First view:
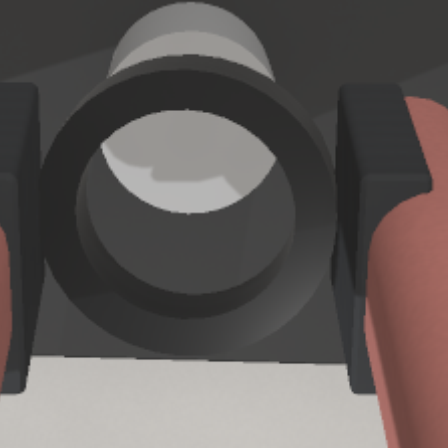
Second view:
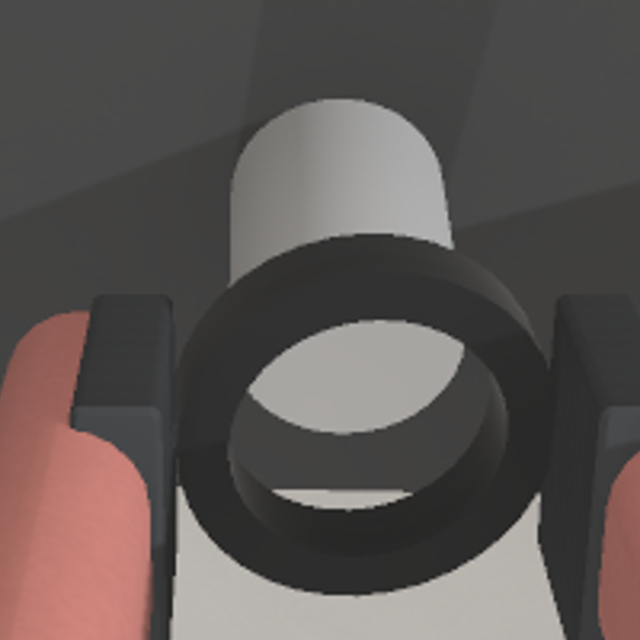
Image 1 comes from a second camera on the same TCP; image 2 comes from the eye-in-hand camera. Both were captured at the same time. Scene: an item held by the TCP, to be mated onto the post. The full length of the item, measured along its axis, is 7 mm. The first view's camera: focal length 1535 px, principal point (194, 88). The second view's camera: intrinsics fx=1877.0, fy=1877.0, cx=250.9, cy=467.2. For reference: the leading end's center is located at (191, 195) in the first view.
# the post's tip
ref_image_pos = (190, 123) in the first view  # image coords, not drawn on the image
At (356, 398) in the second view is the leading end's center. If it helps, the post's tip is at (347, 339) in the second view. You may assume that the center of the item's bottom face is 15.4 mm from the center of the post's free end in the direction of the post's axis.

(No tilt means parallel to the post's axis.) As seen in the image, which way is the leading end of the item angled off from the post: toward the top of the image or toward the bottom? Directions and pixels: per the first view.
top
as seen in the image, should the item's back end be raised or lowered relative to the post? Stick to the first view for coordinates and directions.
it should be raised.
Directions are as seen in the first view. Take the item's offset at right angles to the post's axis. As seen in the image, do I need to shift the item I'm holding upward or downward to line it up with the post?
upward
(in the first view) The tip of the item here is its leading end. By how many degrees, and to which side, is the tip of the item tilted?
6° to the right
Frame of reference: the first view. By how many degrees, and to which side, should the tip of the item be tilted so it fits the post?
6° to the left
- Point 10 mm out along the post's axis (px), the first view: (191, 142)
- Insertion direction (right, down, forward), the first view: [-0.01, -0.18, 0.98]
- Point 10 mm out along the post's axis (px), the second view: (351, 404)
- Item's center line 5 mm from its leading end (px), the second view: (365, 431)
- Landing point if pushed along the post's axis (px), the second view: (348, 297)
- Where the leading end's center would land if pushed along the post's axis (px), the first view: (190, 161)
